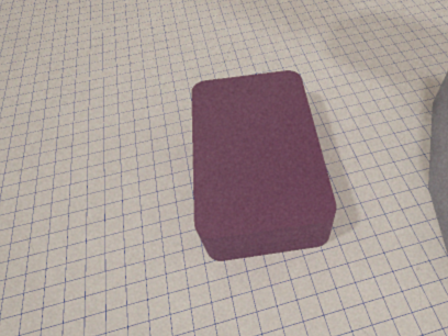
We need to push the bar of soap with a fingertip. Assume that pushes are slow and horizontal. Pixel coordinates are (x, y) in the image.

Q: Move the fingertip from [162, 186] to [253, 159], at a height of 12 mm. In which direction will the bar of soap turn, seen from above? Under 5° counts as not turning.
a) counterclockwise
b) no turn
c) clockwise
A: b
